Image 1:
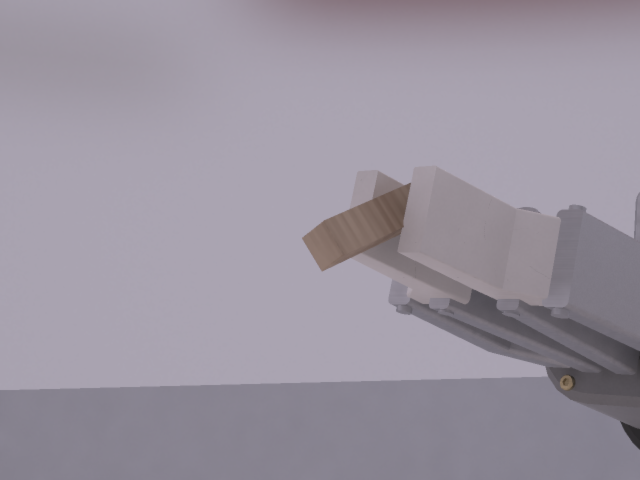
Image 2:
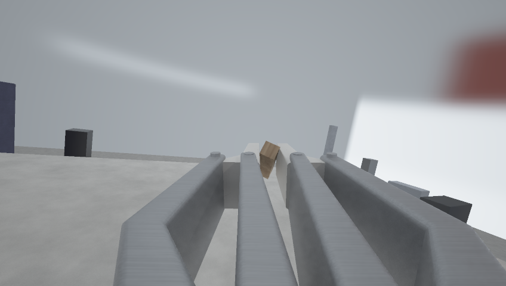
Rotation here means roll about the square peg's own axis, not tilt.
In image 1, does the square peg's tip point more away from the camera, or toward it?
toward

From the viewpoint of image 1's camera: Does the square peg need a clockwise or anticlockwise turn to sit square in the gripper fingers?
clockwise

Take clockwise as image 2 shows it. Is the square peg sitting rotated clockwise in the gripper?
yes
